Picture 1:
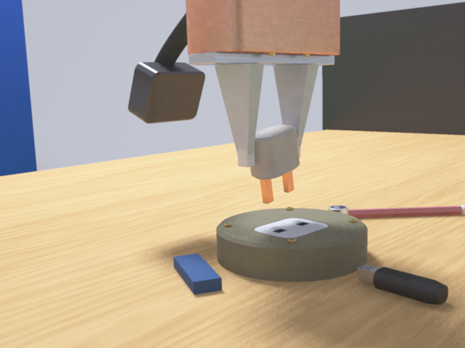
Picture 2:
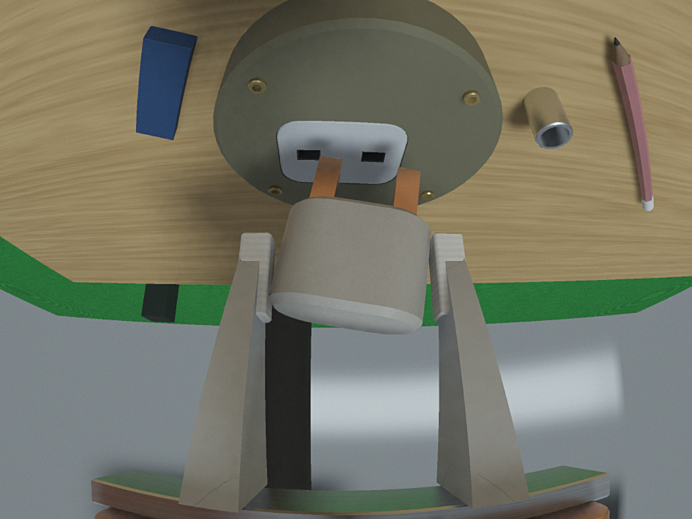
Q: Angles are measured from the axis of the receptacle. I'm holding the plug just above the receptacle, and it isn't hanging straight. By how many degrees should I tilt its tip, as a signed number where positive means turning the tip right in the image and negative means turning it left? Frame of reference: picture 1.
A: -6°
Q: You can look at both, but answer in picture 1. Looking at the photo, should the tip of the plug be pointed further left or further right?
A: It should be pointed further left.
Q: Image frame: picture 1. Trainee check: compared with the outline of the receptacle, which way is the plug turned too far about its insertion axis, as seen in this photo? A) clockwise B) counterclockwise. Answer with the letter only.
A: B
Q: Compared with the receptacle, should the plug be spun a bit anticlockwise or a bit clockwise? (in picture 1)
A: clockwise
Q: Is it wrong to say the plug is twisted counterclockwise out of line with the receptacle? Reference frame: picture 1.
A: No
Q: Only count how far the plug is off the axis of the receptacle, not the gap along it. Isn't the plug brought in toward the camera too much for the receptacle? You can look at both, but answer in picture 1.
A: No
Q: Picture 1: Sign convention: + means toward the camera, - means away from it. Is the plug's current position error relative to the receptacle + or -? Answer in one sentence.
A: The error is -.
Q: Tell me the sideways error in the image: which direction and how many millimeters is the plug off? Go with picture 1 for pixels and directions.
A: Left, 7.6 mm
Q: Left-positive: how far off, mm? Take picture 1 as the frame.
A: 7.6 mm
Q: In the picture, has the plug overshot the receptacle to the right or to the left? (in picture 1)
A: It has overshot to the left.
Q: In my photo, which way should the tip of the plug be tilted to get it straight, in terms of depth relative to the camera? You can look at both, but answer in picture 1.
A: Toward the camera
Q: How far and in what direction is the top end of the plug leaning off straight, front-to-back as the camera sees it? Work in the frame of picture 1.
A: 8° toward the camera
